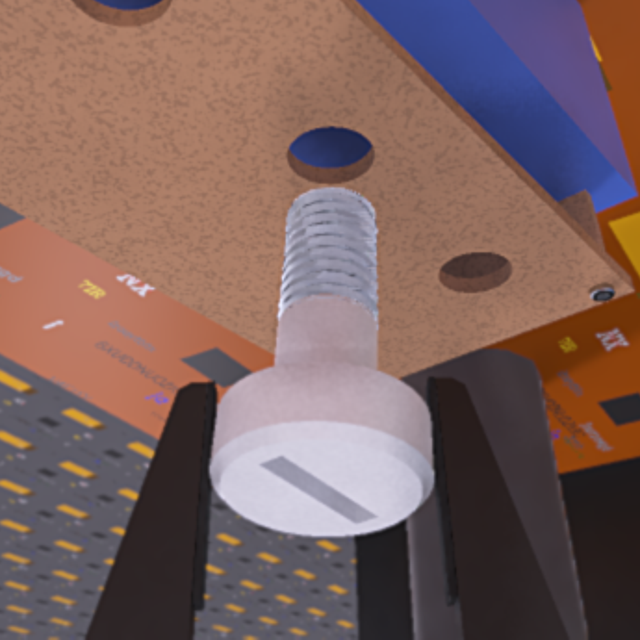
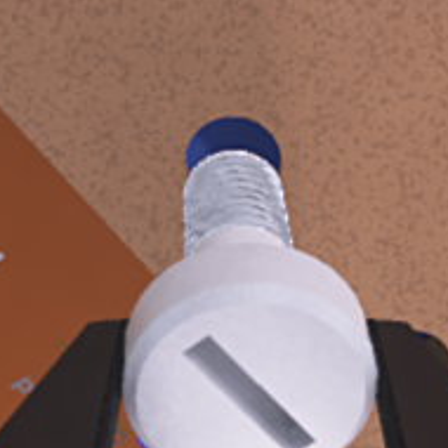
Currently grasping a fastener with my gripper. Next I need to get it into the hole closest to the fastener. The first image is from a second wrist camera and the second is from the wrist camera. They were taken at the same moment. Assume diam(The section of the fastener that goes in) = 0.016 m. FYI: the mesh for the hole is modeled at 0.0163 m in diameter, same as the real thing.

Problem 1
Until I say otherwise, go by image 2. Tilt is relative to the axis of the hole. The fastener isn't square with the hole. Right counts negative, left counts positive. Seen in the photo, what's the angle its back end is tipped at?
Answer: -3°
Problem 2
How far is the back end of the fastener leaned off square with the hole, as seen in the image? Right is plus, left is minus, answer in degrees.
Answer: 3°
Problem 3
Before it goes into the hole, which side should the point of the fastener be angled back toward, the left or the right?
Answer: It should be angled back toward the right.
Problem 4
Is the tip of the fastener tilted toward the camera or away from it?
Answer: toward
